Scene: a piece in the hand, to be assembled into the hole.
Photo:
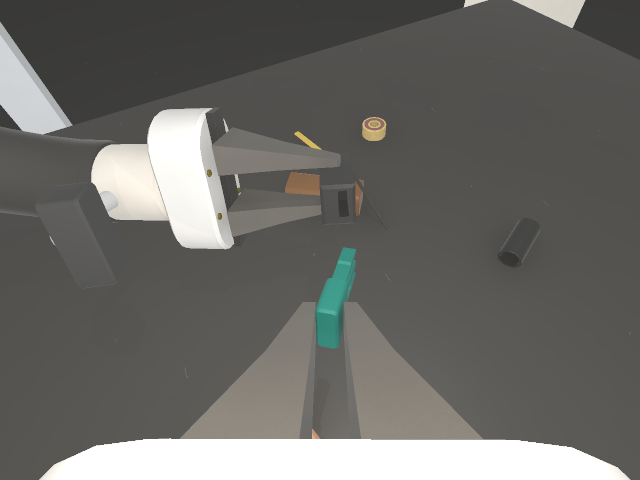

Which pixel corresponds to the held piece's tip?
(349, 261)

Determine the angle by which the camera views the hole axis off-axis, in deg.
27.4

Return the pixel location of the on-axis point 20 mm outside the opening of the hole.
(345, 219)

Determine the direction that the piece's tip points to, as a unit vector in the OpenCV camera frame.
[0.26, -0.57, 0.77]

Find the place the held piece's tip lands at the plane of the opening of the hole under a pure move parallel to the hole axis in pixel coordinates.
(342, 199)

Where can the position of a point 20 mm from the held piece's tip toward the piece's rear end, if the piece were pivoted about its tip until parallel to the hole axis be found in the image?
(352, 288)

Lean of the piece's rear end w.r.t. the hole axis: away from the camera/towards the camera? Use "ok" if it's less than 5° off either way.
ok

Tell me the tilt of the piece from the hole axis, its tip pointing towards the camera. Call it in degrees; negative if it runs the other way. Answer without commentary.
+1.9

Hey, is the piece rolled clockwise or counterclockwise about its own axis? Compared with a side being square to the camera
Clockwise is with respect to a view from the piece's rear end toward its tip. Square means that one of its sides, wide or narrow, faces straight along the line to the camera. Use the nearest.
Counterclockwise

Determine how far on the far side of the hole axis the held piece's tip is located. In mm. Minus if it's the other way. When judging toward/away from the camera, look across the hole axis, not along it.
-3

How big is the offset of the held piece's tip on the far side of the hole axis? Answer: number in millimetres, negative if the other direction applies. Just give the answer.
-3

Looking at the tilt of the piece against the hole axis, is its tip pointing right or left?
Right

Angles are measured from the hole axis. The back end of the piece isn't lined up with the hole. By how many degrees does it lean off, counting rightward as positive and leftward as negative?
-15.4°

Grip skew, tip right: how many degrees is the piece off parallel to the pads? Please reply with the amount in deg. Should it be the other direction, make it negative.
+14.5
